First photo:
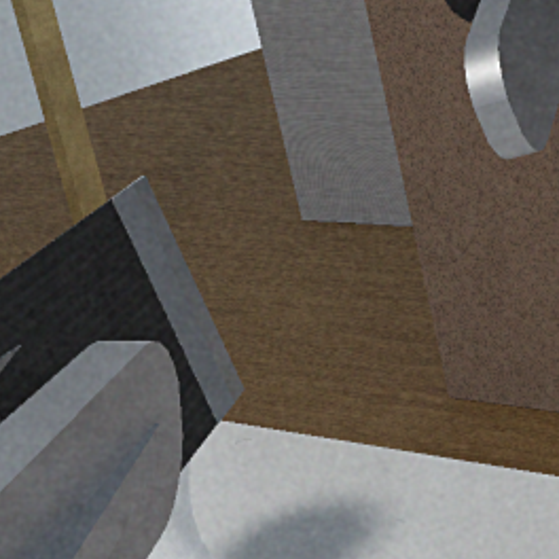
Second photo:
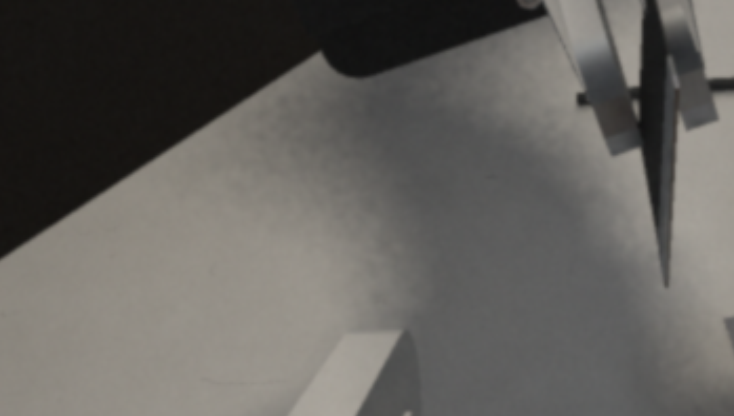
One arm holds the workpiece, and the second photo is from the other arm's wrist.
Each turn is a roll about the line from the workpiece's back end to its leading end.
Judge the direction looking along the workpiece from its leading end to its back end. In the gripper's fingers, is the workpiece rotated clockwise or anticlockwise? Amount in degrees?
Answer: 20° clockwise
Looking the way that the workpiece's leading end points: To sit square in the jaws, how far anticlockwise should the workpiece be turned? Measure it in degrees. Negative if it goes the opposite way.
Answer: -20
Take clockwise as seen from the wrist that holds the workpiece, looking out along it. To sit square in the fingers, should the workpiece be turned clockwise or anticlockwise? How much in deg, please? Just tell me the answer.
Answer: 20° clockwise
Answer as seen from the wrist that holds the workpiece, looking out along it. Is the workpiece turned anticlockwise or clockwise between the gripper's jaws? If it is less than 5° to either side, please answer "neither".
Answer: anticlockwise
